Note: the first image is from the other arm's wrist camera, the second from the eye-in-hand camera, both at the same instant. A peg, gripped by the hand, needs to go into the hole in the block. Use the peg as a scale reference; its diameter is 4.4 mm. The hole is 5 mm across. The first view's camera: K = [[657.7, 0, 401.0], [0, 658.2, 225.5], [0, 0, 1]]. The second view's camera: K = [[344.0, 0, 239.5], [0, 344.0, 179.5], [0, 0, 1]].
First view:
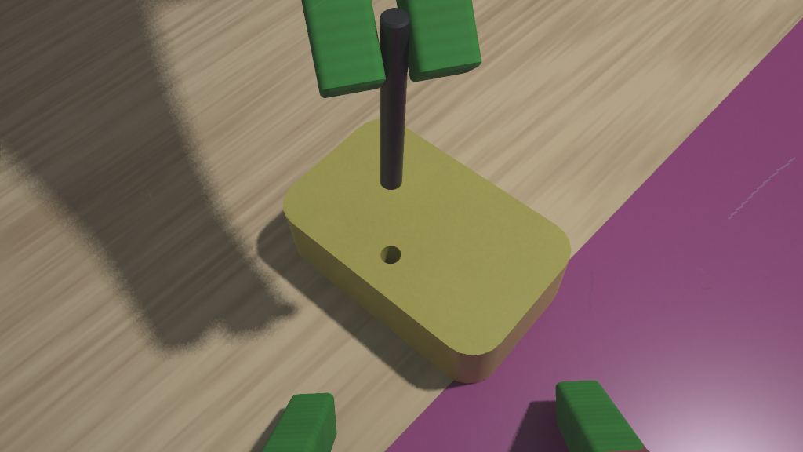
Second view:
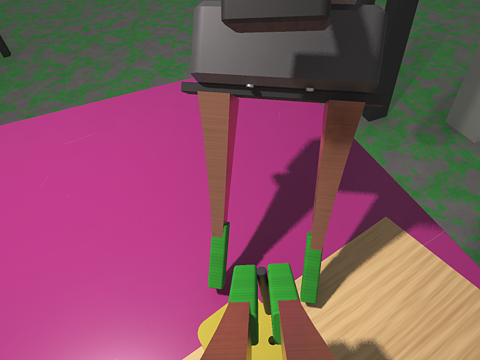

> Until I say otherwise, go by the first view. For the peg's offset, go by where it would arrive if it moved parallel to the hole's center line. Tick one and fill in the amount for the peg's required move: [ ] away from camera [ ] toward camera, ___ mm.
Away from camera, 2.6 mm
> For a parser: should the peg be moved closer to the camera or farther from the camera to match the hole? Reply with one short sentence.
It should be moved farther from the camera.
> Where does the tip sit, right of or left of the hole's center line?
right
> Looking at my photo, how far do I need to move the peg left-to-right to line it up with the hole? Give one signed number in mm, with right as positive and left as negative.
-1.6 mm
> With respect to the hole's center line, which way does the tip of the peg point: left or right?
left
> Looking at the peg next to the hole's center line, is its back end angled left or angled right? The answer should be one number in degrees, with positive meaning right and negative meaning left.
4
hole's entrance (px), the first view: x=390, y=254
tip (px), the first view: x=390, y=181
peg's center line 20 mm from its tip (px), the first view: x=392, y=111
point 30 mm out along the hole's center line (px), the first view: x=383, y=182
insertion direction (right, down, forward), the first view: [0.04, 0.53, 0.85]
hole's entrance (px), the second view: x=272, y=340
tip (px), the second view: x=269, y=311
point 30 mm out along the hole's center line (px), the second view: x=272, y=319
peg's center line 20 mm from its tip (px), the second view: x=265, y=292
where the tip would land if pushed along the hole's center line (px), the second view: x=270, y=335
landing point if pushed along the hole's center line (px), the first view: x=398, y=263
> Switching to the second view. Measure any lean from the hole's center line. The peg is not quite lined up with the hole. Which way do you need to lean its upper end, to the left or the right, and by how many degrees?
To the right, 4°
